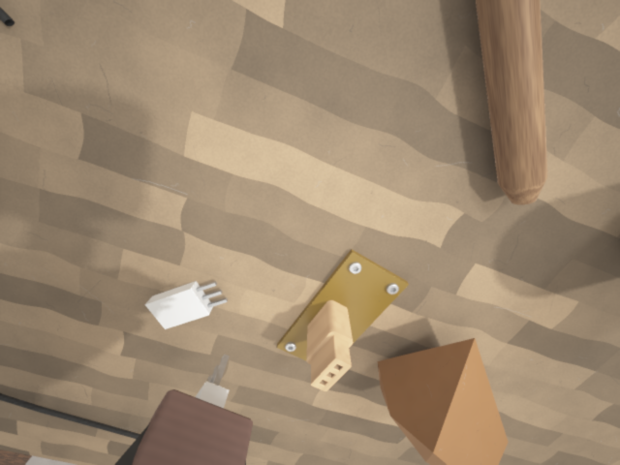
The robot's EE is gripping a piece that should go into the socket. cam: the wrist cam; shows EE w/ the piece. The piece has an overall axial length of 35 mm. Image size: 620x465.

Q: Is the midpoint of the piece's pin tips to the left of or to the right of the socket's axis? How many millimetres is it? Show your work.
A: Leading end at (218, 367), socket at (330, 375)
Gap along the axis ≈ 16.6 mm
Pushed straight in, it lands at (234, 324)
Its miss has a component of 101.6 px left
Scale that way ≈ 2.73 px/mm
Offset = 101.6 / 2.73 = 37.2 mm
=> 37.2 mm left
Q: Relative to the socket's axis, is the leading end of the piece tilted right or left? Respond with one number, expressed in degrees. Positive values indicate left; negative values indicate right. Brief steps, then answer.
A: Leading end at (218, 367)
10 mm back along its center line: (205, 402)
If it were straight, that would be at (205, 402)
The difference has a component of 0.0 px left
At about 3.98 px/mm, that's 0.0 / 3.98 = 0.0 mm
Its tail end leans asin(0.0 / 10) = 0° that way
=> 0
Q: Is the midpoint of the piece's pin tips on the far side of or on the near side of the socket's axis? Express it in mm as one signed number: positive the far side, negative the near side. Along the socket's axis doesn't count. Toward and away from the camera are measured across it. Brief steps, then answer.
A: Leading end at (218, 367), socket at (330, 375)
Gap along the axis ≈ 16.6 mm
Pushed straight in, it lands at (234, 324)
Its miss has a component of 41.7 px to the near side
Scale that way ≈ 1.96 px/mm
Offset = 41.7 / 1.96 = 21.3 mm
=> -21.3
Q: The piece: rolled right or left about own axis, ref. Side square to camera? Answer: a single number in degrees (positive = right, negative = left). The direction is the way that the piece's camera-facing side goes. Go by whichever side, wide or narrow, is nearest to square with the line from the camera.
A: 10
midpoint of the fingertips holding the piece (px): (182, 447)
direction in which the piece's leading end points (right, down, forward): [0.01, -0.40, 0.92]
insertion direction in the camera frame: [0.01, -0.40, 0.92]
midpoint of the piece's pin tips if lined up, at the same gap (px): (333, 422)
